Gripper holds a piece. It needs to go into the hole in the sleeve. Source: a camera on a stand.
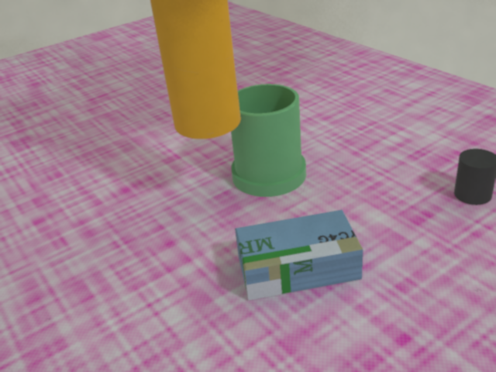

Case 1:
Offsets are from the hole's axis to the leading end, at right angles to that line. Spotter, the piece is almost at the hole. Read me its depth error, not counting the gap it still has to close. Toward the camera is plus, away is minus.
+18.0 mm
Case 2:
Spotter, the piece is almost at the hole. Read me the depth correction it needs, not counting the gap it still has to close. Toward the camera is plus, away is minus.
-18.0 mm
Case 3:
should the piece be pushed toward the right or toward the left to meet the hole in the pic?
toward the right
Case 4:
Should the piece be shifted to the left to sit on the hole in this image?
No
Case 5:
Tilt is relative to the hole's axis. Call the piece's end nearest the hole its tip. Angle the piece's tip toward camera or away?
toward
